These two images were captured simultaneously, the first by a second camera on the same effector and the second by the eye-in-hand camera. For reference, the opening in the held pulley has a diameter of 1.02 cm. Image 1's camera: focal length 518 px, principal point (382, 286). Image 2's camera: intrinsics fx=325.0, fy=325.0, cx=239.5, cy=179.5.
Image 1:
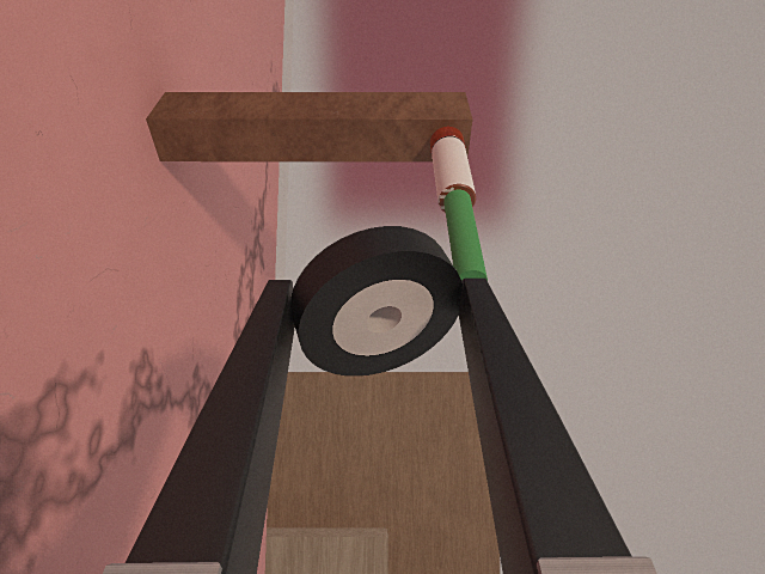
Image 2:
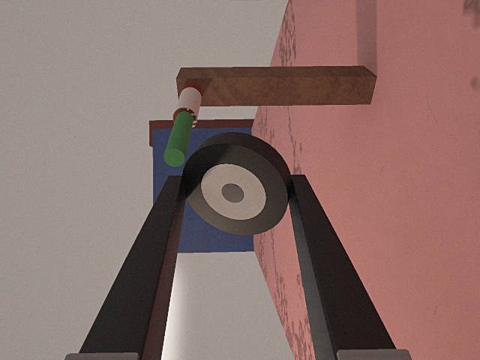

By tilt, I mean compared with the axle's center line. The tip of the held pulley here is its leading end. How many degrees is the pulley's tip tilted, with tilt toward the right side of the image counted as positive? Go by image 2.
18°
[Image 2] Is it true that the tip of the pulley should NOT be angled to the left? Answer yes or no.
no
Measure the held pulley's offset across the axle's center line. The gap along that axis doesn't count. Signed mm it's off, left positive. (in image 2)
-31.3 mm
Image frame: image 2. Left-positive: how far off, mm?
-31.3 mm
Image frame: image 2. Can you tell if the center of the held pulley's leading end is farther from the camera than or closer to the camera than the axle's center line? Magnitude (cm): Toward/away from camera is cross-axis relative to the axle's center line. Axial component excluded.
farther, 0.11 cm
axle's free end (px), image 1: (471, 282)
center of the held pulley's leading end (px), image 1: (371, 291)
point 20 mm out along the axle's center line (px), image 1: (480, 330)
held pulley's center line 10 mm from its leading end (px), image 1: (382, 316)
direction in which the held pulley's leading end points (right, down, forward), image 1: [-0.32, -0.66, 0.68]
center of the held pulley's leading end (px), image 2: (240, 178)
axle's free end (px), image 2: (174, 157)
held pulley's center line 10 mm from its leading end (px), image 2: (233, 191)
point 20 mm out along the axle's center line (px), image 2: (167, 182)
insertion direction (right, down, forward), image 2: [-0.03, -0.56, 0.83]
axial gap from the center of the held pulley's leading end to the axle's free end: 1.01 cm
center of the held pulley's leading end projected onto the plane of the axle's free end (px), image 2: (240, 167)
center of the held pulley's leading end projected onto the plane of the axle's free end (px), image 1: (372, 268)
